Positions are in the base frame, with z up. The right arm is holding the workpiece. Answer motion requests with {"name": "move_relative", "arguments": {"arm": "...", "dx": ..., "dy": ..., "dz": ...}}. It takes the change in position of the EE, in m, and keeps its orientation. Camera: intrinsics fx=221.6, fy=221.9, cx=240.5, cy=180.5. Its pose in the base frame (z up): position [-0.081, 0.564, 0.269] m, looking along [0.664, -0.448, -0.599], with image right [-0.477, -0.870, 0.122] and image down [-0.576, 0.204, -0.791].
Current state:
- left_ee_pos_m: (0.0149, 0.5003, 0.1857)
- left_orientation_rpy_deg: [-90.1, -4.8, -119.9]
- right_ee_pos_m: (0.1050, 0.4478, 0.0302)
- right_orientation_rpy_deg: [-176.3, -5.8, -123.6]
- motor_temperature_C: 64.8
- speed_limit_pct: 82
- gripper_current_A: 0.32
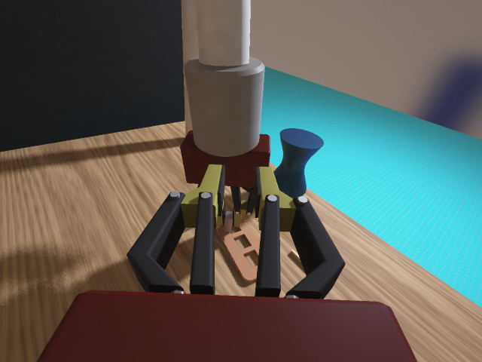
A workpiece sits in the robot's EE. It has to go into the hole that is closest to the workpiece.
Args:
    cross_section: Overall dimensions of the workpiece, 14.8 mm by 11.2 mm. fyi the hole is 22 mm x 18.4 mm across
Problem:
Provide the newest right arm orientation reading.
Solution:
[-176.3, -5.8, -123.6]
